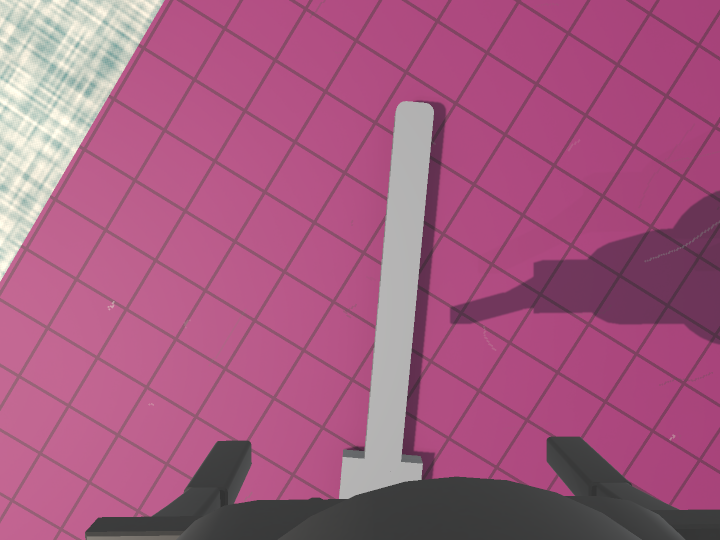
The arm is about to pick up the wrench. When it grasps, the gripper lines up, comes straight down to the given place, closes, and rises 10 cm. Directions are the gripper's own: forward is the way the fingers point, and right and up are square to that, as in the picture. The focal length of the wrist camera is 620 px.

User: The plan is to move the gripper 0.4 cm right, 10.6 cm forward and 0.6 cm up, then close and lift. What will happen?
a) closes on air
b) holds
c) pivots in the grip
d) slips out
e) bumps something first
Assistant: b
